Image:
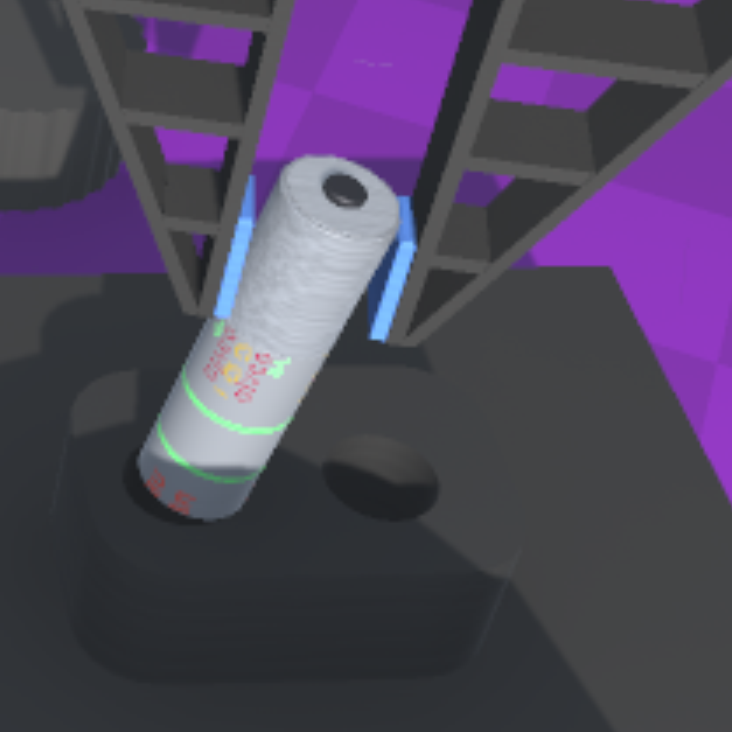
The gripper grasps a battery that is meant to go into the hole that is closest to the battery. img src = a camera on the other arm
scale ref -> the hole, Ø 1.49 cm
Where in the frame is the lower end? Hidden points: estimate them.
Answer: (191, 477)
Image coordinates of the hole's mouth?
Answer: (180, 481)
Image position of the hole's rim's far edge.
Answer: (190, 441)
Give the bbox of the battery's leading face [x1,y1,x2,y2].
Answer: [137, 434, 245, 521]
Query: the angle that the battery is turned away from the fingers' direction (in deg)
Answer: 10
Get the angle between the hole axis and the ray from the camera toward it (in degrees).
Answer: 44
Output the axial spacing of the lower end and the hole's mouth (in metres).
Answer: 0.0012
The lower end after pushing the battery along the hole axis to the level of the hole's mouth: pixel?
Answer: (189, 483)
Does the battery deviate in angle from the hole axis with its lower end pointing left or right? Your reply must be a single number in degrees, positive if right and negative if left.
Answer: -10
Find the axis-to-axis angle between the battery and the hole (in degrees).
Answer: 10
